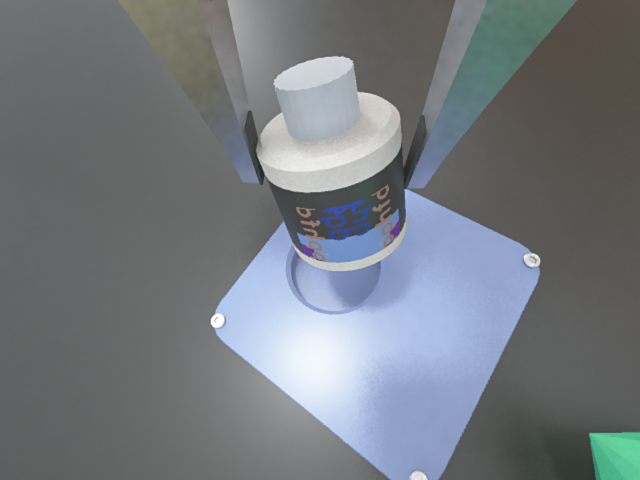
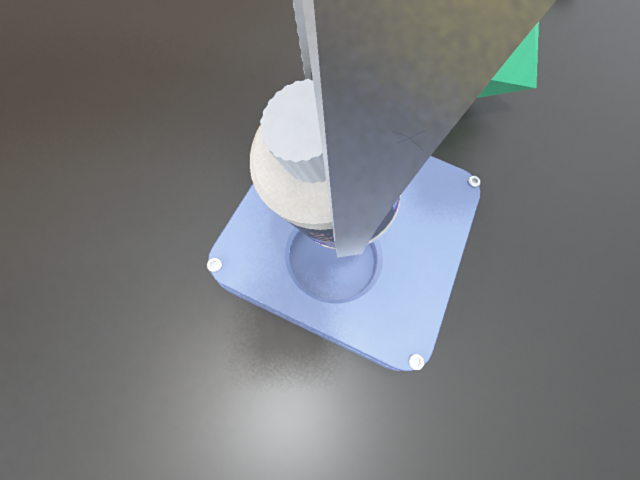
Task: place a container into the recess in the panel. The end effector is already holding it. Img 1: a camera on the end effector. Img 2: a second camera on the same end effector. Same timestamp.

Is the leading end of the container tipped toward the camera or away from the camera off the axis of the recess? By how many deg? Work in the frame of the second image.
away, 16°
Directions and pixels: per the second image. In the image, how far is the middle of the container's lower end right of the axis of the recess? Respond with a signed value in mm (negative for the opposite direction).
-2.9
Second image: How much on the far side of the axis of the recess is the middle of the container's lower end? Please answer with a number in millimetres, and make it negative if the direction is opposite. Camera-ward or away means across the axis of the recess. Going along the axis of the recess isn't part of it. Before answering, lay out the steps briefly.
The second image: leading end at [346, 198], recess at [334, 254]
The first image: leading end at [348, 230], recess at [334, 264]
Let g be the gap along the axis, d the offset away from the second image's camera, and s the offset to the right in the second image
s ≈ -2.9 mm
In the second image it looks 19.9 mm out along the axis: 0.35 g + 0.94 d + 0.03 s = 19.9
In the first image it looks 9.4 mm out along the axis: 0.34 g - 0.65 d - 0.68 s = 9.4
Solving: g = 36.5 mm, d = 7.7 mm
So: 7.7
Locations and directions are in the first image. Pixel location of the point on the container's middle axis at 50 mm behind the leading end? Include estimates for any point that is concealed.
[313, 77]
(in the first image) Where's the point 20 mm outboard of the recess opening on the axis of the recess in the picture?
[329, 247]
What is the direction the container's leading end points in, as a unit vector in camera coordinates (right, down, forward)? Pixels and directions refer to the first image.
[0.22, 0.69, 0.69]
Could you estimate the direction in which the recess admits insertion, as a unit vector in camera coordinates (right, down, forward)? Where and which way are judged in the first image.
[0.14, 0.40, 0.91]
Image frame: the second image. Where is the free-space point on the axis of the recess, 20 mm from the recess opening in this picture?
[340, 237]
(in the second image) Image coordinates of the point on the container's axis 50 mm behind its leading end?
[303, 122]
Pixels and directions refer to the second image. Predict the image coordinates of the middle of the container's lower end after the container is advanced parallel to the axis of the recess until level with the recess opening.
[333, 236]
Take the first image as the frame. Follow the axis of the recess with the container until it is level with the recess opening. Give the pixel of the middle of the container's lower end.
[353, 266]
